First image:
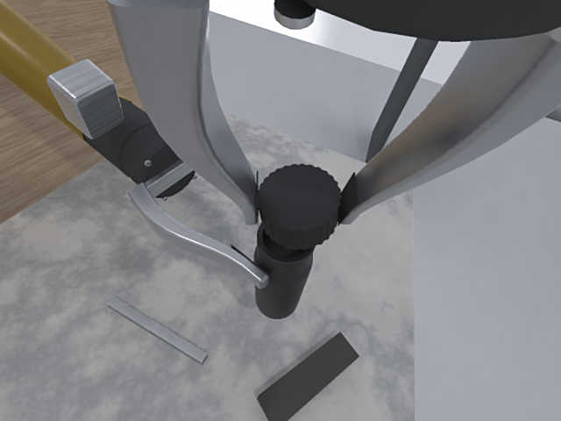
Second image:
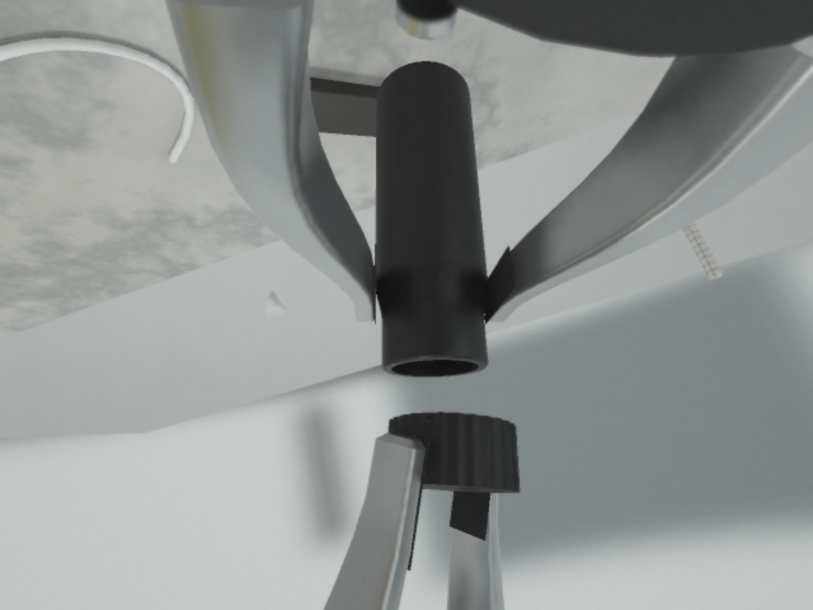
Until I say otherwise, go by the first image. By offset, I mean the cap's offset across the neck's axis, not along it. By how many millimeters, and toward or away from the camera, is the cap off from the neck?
3.3 mm away from the camera.
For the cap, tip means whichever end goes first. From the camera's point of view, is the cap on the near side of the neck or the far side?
The far side.
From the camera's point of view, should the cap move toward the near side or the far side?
Toward the near side.
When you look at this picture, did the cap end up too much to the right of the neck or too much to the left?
right
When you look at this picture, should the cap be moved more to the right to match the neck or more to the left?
left
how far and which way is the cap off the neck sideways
5.2 mm right
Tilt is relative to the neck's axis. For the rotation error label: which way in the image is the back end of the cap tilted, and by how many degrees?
Left, 8°
